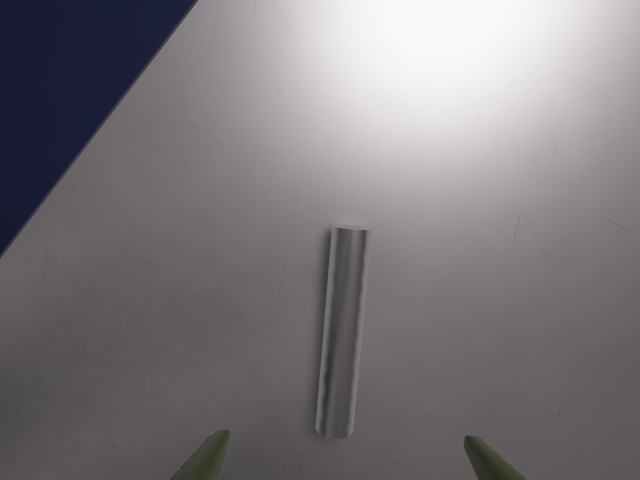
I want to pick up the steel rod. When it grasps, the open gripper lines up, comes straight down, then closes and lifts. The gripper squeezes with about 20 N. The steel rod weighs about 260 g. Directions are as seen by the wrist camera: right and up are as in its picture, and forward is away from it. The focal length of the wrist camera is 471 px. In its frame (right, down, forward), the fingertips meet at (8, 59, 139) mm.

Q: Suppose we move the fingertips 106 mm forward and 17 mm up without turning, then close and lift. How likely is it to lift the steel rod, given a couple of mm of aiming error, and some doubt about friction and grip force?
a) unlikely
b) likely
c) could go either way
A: b

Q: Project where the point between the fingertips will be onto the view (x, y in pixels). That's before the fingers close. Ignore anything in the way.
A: (336, 320)
